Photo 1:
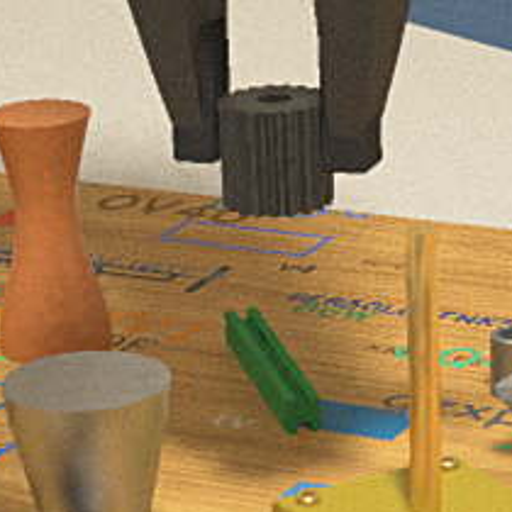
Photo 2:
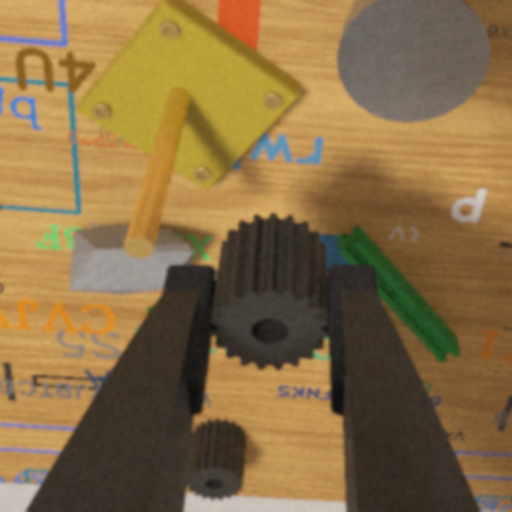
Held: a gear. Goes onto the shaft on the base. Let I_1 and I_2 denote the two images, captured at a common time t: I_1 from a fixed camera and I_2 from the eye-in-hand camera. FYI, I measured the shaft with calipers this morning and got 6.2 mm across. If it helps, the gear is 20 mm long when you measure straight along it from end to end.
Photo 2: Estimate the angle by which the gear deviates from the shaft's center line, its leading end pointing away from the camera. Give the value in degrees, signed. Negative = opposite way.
0
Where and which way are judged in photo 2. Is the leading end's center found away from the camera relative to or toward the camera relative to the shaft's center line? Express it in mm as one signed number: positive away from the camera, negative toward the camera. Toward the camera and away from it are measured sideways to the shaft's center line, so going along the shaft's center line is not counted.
-7.5
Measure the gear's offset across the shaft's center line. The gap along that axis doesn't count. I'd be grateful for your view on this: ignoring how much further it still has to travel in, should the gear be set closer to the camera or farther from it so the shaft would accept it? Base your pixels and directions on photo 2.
farther
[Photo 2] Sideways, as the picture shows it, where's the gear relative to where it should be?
Too far right
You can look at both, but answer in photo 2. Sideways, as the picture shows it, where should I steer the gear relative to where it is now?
Further left
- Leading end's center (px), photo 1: (278, 201)
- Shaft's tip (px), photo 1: (421, 228)
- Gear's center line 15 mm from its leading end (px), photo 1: (275, 125)
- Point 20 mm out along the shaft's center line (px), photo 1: (420, 125)
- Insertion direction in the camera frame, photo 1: [0.05, 0.89, 0.45]
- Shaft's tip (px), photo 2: (138, 247)
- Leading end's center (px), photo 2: (273, 252)
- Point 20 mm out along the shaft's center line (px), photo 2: (119, 322)
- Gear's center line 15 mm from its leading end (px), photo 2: (270, 309)
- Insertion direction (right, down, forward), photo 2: [0.00, -0.51, 0.86]
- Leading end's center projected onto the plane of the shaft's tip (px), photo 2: (274, 239)
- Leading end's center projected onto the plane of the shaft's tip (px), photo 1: (279, 221)
